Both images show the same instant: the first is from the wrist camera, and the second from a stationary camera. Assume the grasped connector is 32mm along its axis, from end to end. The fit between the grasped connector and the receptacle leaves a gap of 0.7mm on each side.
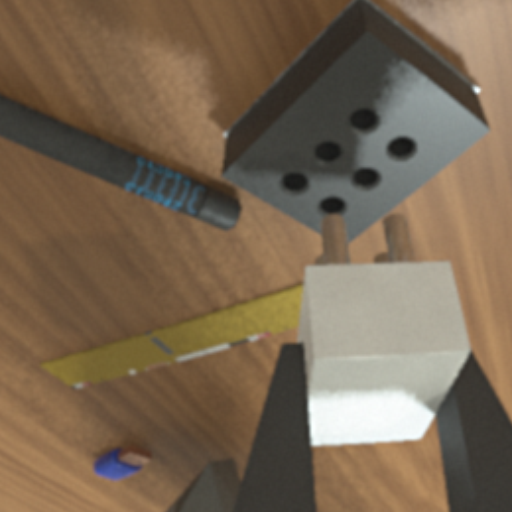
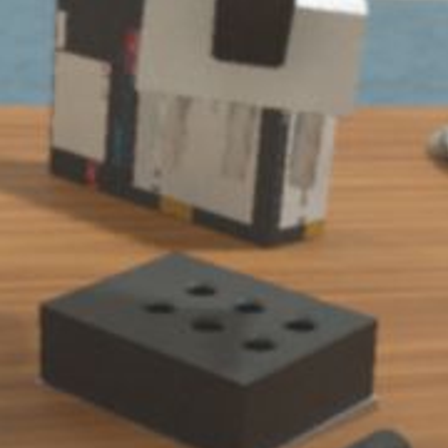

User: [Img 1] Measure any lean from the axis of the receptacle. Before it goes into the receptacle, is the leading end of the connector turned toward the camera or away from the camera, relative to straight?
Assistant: toward
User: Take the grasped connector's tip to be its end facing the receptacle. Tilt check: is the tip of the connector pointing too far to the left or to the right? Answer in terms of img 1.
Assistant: left
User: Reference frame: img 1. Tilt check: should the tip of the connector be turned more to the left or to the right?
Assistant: right
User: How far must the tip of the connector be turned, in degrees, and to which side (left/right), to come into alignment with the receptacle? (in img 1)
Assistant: 3 degrees, right
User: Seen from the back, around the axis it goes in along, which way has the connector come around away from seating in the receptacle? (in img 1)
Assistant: Counterclockwise
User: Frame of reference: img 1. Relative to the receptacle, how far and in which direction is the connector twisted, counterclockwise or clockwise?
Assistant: It's twisted 37° counterclockwise.
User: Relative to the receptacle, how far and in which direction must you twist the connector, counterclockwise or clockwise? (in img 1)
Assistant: Twist it 37° clockwise.
